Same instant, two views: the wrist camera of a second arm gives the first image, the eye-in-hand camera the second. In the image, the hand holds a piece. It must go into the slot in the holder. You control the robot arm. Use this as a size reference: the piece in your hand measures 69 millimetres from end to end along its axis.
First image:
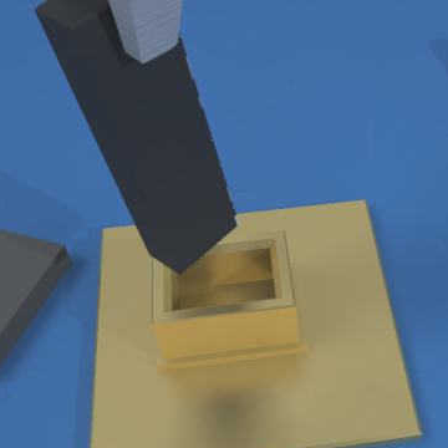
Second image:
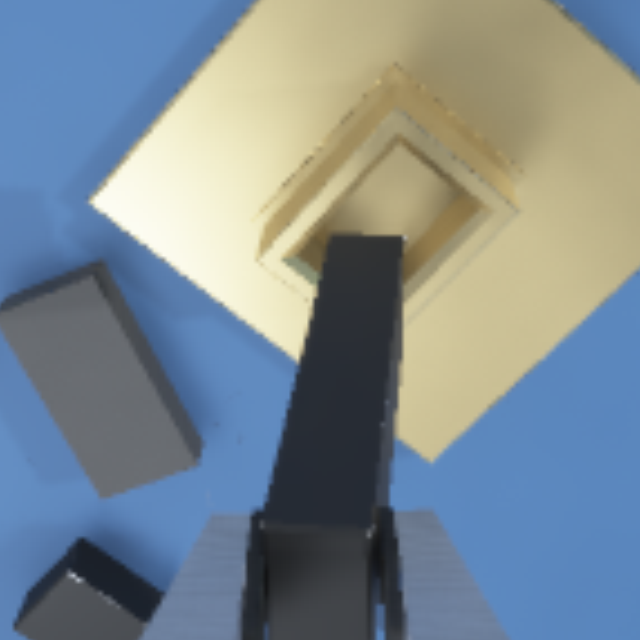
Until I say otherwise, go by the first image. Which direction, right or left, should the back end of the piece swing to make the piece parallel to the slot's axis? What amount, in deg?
right, 5°
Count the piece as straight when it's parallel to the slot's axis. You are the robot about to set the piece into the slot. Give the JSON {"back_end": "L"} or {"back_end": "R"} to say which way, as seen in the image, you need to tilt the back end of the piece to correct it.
{"back_end": "R"}
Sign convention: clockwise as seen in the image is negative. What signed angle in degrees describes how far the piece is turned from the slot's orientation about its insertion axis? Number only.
41
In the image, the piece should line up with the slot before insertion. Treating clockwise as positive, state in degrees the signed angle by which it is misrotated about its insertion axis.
-41°
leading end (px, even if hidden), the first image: [195, 241]
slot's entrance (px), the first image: [221, 273]
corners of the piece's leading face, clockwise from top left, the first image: [153, 255], [209, 209], [236, 226], [180, 274]
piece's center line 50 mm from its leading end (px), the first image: [131, 76]
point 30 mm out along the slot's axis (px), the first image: [204, 193]
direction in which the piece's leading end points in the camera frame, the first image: [0.08, 0.60, 0.79]
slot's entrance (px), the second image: [385, 236]
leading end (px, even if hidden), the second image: [367, 290]
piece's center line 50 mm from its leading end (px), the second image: [335, 489]
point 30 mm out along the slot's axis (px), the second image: [386, 314]
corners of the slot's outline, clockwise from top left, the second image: [399, 146], [479, 213], [373, 320], [294, 258]
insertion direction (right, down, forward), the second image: [0.04, -0.36, 0.93]
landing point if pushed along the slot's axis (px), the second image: [368, 255]
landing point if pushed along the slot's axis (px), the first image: [204, 276]
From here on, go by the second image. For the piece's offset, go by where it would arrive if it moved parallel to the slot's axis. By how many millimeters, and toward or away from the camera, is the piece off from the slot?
3.6 mm away from the camera.
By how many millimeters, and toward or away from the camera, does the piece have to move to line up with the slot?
3.6 mm toward the camera.
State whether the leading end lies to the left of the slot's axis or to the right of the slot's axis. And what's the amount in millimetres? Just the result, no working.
left, 3.0 mm
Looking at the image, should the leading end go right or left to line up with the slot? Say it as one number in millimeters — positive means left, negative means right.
-3.0
